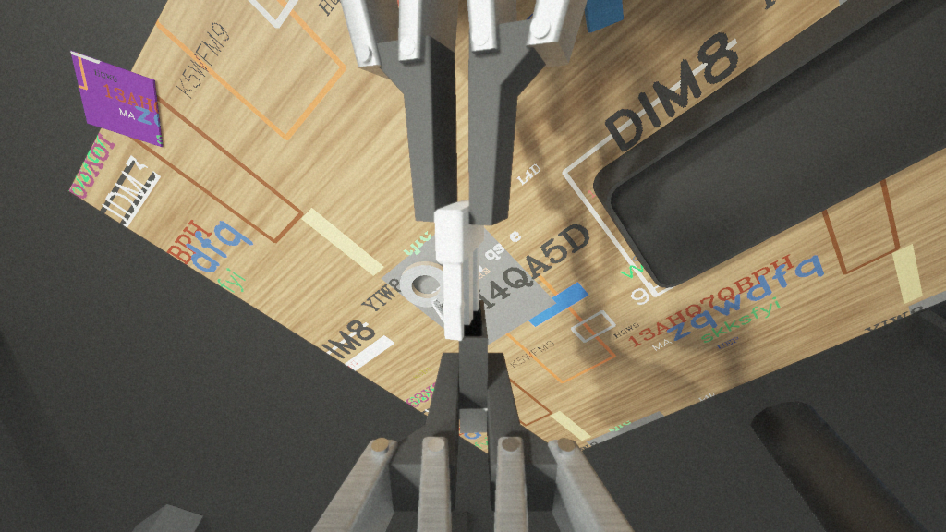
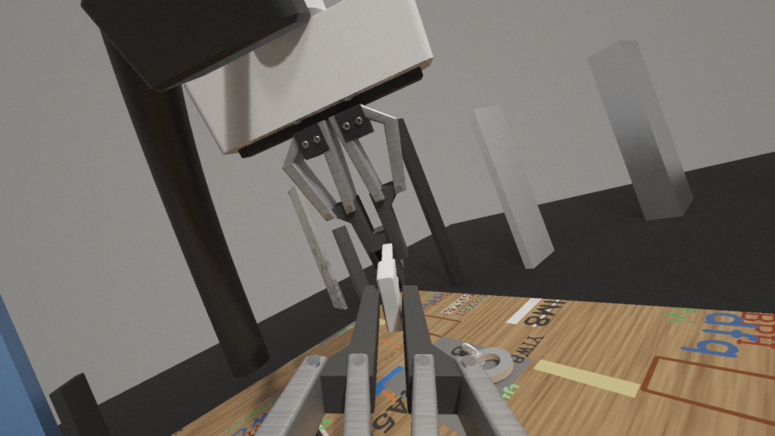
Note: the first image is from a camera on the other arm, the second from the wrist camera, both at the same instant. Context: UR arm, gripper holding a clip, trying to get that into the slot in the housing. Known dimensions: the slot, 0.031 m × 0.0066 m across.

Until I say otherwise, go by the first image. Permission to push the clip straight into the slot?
No. Roll the clip 14° counterclockwise, as seen from its back end. Move the clip 3 mm right and 5 mm farther from the camera. Then guide it straight in.

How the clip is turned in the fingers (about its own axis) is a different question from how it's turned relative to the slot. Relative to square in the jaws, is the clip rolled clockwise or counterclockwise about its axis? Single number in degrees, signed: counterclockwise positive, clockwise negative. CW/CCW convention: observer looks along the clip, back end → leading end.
9
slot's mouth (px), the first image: [472, 316]
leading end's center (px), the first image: [463, 321]
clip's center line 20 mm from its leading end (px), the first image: [463, 268]
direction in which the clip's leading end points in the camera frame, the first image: [0.00, 0.96, 0.28]
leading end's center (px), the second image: [390, 263]
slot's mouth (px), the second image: [388, 270]
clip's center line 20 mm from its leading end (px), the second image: [390, 280]
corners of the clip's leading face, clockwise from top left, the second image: [382, 244], [391, 243], [398, 280], [389, 282]
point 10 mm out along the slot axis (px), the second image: [388, 279]
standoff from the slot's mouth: 0 mm
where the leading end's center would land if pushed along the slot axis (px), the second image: [390, 263]
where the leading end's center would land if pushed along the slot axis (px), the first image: [463, 322]
